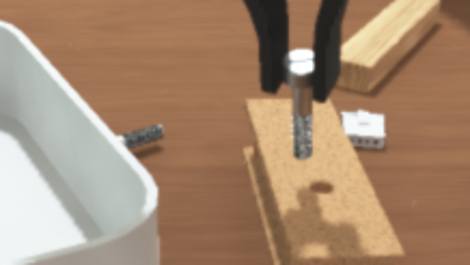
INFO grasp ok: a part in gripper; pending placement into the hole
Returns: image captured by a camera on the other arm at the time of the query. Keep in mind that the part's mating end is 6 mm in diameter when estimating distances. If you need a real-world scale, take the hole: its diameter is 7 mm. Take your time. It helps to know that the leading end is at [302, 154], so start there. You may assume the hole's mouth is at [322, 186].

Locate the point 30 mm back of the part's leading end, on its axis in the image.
[301, 69]

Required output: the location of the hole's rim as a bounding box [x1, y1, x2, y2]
[310, 180, 333, 192]

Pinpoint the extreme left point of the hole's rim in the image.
[310, 185]

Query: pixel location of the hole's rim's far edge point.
[322, 180]

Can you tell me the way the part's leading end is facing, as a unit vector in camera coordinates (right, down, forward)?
[0.05, 0.72, 0.69]

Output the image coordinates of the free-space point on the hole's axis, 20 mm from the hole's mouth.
[328, 126]

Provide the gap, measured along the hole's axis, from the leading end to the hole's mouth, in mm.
10.0 mm

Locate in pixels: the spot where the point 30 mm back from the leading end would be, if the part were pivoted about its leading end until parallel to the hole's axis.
[311, 59]

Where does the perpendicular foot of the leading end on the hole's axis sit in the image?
[325, 157]

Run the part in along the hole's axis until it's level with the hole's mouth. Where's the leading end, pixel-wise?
[300, 183]

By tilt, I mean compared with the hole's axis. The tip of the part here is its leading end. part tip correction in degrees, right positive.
-4

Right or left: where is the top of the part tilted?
left

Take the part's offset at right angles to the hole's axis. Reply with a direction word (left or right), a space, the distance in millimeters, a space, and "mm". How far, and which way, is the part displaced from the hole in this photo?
left 6.6 mm

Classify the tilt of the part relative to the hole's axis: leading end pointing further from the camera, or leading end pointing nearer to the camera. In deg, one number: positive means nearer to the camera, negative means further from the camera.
-12
